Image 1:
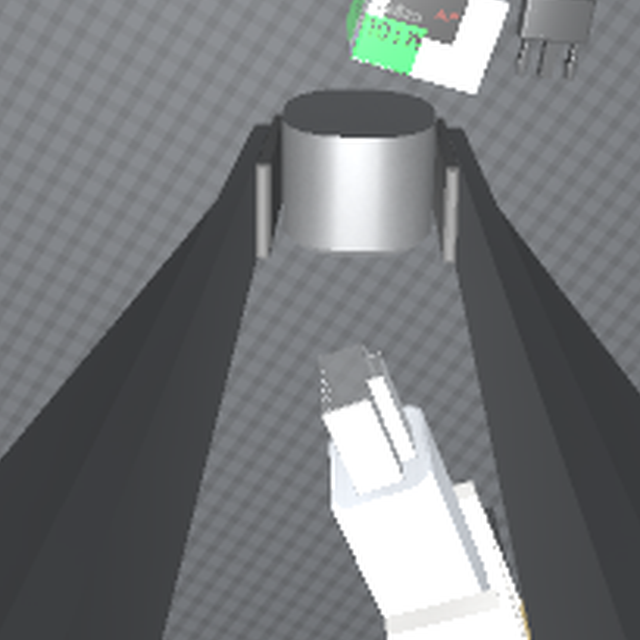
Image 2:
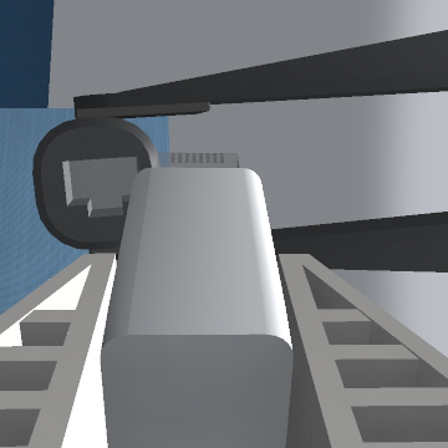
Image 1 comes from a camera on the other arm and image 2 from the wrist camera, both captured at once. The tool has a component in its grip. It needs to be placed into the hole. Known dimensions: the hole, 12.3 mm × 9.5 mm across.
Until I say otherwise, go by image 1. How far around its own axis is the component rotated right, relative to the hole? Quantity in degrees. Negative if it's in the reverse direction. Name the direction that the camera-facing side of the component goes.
+3
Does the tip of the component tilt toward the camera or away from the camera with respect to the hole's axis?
toward
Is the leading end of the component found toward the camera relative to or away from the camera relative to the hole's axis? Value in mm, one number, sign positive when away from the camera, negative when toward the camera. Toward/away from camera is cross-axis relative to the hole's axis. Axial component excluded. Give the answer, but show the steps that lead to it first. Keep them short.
Tip at (343, 376), hole at (353, 229)
Gap along the axis ≈ 15.0 mm
Pushed straight in, it lands at (345, 277)
Its miss has a component of 47.7 px toward the camera
Scale that way ≈ 3.36 px/mm
Offset = 47.7 / 3.36 = 14.2 mm
Answer: -14.2
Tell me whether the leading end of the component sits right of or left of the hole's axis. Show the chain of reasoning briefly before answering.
Tip at (343, 376), hole at (353, 229)
Gap along the axis ≈ 15.0 mm
Pushed straight in, it lands at (345, 277)
Its miss has a component of 7.0 px left
Scale that way ≈ 7.1 px/mm
Offset = 7.0 / 7.1 = 1.0 mm
Answer: left
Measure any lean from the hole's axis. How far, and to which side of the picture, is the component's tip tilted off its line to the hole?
20° to the left
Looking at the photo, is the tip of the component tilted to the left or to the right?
To the left.
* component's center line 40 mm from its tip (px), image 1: (430, 573)
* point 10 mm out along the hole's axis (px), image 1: (351, 290)
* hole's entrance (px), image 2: (102, 181)
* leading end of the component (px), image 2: (197, 173)
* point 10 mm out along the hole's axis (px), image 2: (101, 184)
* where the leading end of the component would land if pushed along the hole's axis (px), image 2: (187, 169)
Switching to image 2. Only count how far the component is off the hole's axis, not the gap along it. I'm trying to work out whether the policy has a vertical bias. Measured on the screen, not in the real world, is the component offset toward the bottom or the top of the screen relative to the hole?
Top
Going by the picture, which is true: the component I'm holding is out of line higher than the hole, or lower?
higher
